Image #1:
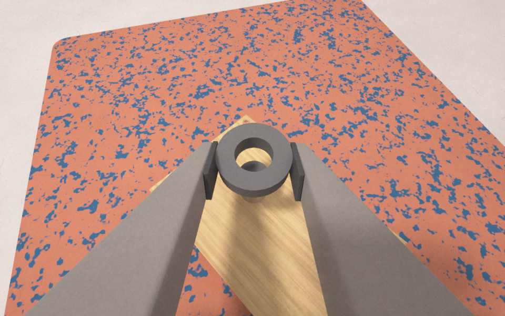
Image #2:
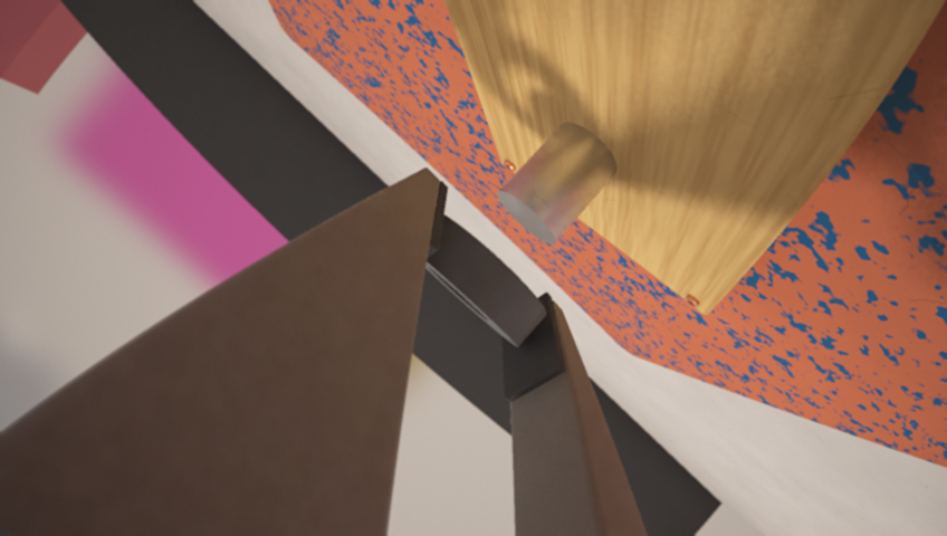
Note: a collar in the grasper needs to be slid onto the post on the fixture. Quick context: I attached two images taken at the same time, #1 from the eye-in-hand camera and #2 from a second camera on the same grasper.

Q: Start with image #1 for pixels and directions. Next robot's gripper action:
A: It's lined up and straight, so guide it straight on.
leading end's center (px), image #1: (253,163)
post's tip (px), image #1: (253,174)
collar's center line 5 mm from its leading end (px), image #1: (253,157)
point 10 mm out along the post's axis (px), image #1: (253,165)
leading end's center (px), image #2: (486,261)
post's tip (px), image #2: (526,218)
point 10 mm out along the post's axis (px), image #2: (492,255)
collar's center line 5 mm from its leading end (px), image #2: (469,281)
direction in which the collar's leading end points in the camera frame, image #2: [0.67, -0.74, 0.10]
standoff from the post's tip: 11.7 mm
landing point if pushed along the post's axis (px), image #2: (526,218)
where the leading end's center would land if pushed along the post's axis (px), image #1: (253,174)
